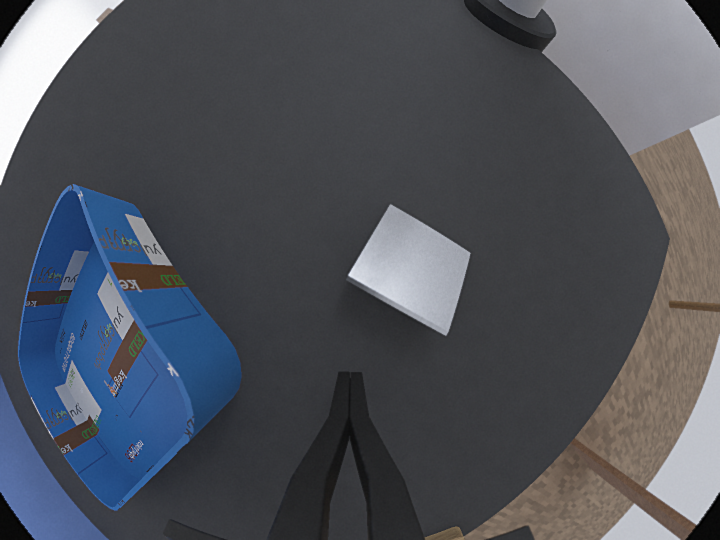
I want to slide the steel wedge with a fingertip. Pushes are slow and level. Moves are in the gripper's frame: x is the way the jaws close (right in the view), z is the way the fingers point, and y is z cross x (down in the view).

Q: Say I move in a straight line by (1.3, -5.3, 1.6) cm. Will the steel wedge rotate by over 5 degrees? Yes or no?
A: Yes
